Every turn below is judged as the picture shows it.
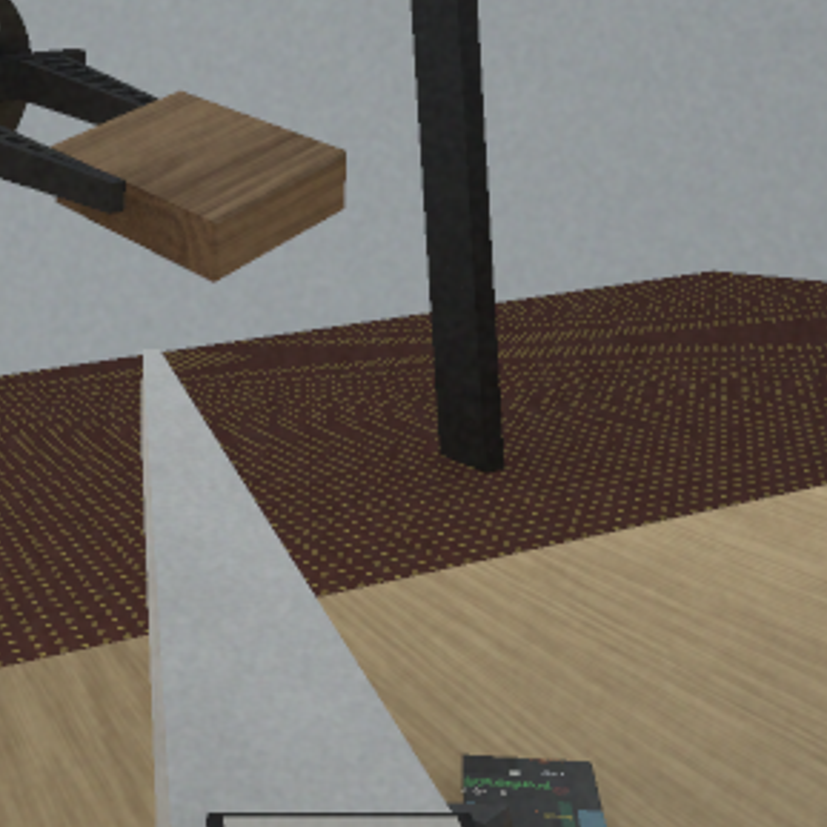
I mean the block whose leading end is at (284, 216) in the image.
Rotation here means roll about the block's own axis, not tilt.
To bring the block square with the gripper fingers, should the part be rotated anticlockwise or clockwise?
clockwise
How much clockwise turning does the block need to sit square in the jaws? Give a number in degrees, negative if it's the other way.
13
